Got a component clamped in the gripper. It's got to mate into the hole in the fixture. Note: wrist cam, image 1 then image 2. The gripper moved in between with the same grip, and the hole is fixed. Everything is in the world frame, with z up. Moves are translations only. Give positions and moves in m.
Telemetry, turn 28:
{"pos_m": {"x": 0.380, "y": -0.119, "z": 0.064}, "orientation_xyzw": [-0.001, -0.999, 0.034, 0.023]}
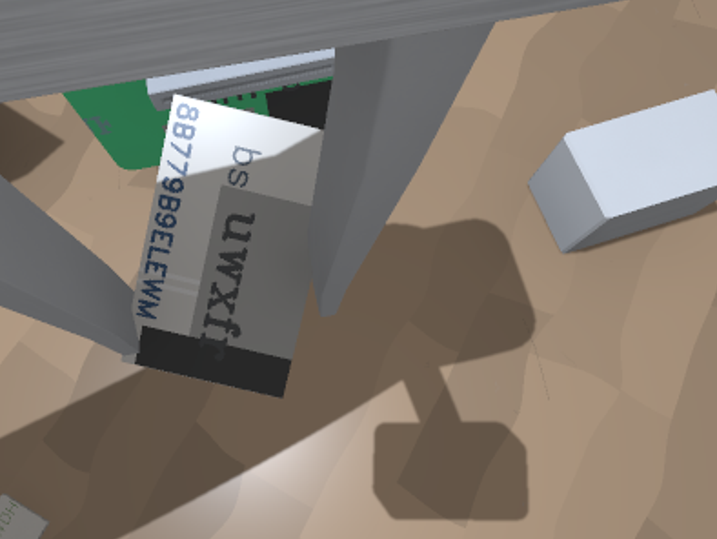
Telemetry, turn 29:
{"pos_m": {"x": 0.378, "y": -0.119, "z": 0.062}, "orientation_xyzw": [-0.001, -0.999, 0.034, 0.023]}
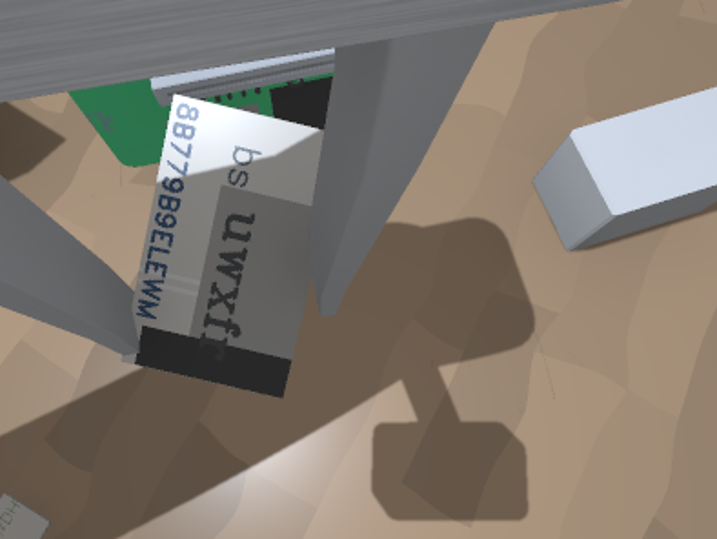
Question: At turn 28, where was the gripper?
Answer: {"x": 0.380, "y": -0.119, "z": 0.064}

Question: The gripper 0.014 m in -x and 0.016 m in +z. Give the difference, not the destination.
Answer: {"x": -0.014, "y": 0.000, "z": 0.016}
